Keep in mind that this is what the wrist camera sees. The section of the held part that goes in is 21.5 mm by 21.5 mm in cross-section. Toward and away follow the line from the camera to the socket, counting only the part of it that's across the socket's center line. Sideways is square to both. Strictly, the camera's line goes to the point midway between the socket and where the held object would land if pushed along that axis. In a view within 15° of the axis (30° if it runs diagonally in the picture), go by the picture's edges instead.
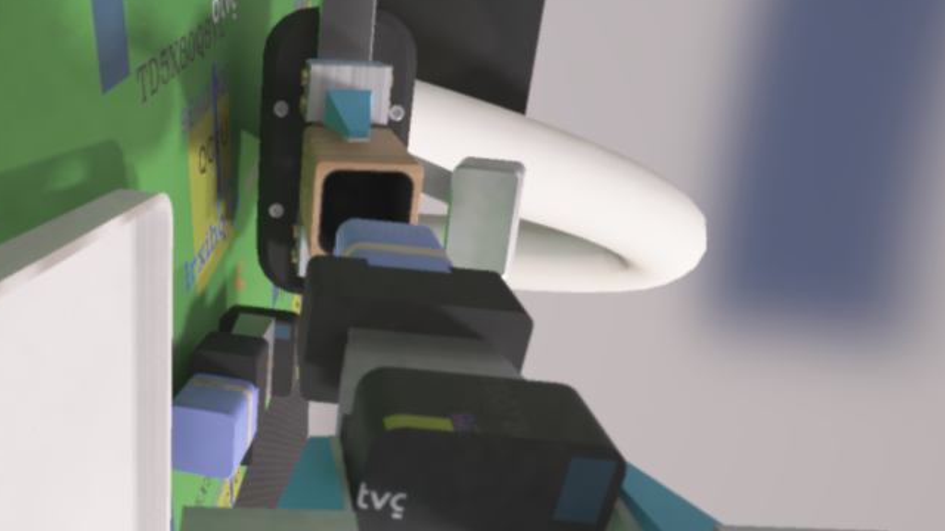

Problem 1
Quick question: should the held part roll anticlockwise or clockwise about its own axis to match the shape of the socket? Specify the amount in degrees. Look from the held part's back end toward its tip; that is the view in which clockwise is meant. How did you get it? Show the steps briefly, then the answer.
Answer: Across its tip, its midline runs from [334, 261] to [426, 270]
Matched to the socket, that would run from [334, 263] to [426, 267]
So it's rolled about 4° clockwise
Answer: Anticlockwise, 4 degrees

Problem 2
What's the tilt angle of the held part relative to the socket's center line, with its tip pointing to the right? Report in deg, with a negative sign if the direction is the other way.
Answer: 1

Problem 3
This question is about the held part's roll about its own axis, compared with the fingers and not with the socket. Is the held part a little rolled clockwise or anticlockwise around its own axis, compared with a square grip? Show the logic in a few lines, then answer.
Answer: Across its tip, its midline runs from [334, 261] to [426, 270]
Square in the fingers, that would run from [334, 263] to [426, 267]
So it's rolled about 4° clockwise
Answer: Clockwise

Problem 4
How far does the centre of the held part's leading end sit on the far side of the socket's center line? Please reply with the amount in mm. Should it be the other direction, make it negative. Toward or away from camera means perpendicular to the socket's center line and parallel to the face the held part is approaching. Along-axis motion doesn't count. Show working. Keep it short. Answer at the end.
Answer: Tip at [380, 265], socket at [365, 214]
Gap along the axis ≈ 24.2 mm
Pushed straight in, it lands at [365, 229]
Its miss has a component of 14.3 px further from the camera
Scale that way ≈ 3.73 px/mm
Offset = 14.3 / 3.73 = 3.8 mm
Answer: 3.8

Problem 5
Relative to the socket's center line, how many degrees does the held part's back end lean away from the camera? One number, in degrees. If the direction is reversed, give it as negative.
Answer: 1

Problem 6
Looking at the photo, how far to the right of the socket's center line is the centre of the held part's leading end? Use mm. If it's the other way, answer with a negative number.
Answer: -1.6

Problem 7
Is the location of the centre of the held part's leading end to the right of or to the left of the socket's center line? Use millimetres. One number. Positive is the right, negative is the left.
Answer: -1.6

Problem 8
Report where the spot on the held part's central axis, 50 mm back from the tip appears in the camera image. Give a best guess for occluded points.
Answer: [426, 392]

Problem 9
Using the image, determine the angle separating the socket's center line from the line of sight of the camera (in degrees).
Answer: 20 degrees

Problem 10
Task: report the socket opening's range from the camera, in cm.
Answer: 18.7 cm

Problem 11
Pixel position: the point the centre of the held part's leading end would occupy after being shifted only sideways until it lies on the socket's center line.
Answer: [380, 248]
